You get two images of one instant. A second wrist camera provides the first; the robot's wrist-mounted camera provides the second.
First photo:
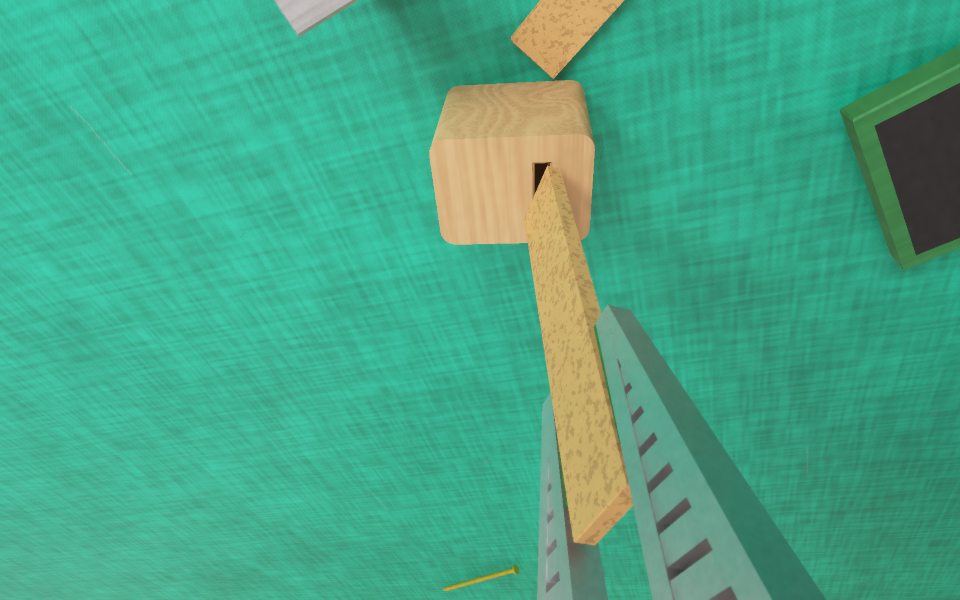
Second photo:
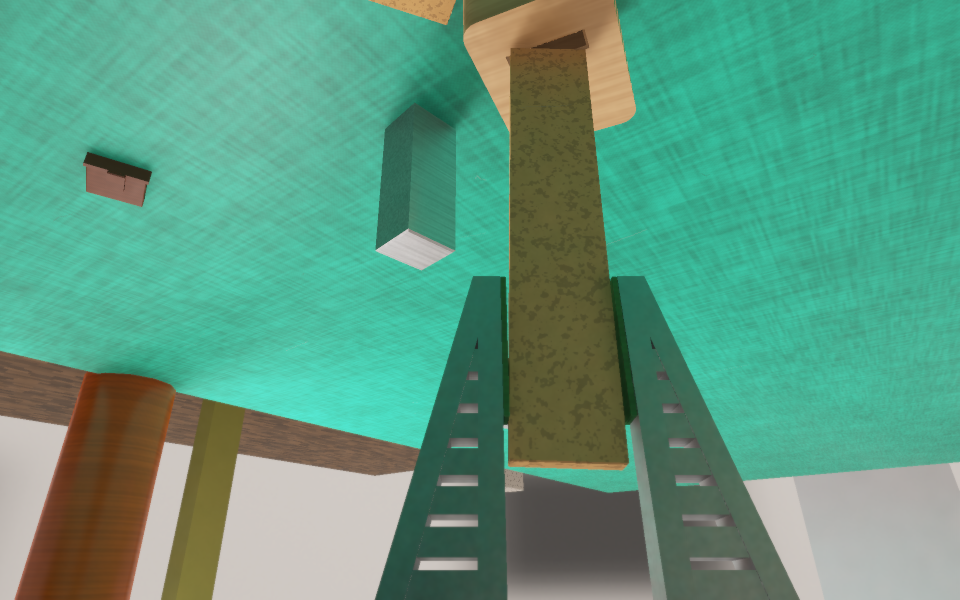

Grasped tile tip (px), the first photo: (541, 194)
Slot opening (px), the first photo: (542, 193)
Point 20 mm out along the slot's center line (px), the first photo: (543, 237)
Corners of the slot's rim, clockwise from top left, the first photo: (534, 164), (550, 164), (549, 220), (534, 220)
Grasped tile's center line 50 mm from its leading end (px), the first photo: (569, 327)
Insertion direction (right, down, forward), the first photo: [0.07, -0.66, 0.75]
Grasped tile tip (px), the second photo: (547, 55)
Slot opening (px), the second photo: (547, 52)
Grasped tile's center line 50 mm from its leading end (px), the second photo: (556, 241)
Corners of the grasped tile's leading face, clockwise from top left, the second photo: (510, 47), (585, 48), (582, 63), (509, 61)
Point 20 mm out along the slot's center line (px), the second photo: (554, 122)
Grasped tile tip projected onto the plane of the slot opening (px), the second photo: (546, 53)
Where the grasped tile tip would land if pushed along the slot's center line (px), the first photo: (541, 193)
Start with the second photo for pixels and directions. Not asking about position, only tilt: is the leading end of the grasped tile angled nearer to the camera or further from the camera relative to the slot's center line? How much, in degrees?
Further, 4.9°
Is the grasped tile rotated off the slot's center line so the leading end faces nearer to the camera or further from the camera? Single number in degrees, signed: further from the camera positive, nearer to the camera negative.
4.9
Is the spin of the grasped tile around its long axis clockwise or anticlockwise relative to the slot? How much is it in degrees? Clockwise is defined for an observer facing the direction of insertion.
Clockwise, 22.5°
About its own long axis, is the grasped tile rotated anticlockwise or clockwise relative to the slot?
Clockwise
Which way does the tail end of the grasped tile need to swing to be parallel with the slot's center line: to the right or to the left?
Right
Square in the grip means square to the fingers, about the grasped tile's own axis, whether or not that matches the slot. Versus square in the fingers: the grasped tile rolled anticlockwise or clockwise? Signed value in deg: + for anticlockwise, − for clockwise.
-0.1
